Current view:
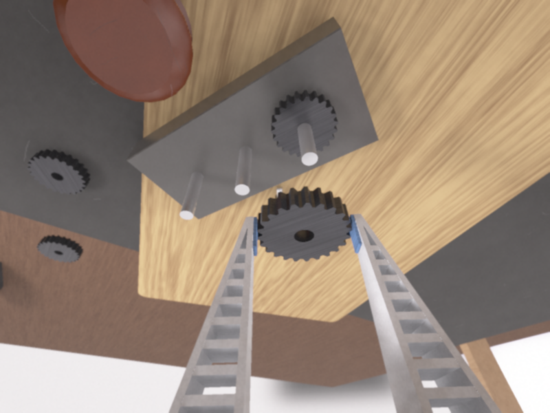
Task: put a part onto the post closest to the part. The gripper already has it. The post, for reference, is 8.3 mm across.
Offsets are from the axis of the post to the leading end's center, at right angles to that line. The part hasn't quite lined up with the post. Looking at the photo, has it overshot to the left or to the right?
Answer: It has overshot to the left.
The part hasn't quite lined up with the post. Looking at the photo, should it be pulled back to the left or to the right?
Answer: It should be pulled back to the right.
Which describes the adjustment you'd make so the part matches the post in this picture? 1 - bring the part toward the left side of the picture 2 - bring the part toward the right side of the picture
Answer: 2
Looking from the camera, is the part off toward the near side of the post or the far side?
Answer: Far side
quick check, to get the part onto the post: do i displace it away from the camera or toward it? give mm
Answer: toward the camera, 4.4 mm
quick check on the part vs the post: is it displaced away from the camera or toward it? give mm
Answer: away from the camera, 4.4 mm
